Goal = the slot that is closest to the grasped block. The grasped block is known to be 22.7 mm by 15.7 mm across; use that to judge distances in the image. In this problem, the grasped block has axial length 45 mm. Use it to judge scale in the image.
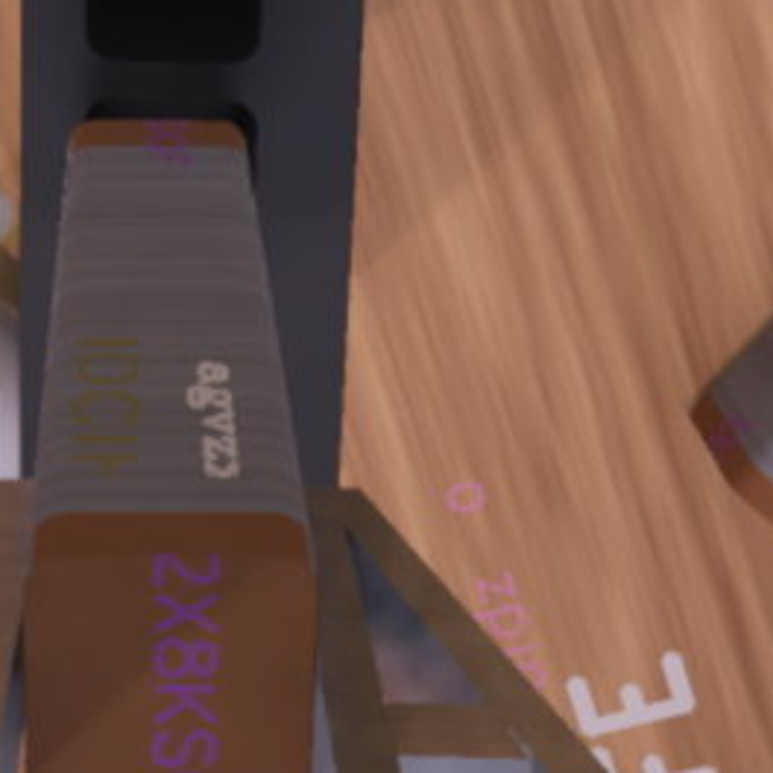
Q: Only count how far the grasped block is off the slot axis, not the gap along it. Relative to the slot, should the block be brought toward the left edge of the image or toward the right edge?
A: It should be brought toward the right edge.
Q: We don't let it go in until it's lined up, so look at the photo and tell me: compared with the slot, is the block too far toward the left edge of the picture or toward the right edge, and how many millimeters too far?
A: Toward the left edge, 1.1 mm
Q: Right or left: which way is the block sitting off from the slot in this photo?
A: left
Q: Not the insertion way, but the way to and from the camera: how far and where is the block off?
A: 1.7 mm too close to the camera
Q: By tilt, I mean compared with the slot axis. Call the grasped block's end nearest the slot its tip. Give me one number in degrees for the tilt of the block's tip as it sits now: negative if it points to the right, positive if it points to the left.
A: +2°
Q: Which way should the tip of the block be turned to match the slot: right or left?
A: Right
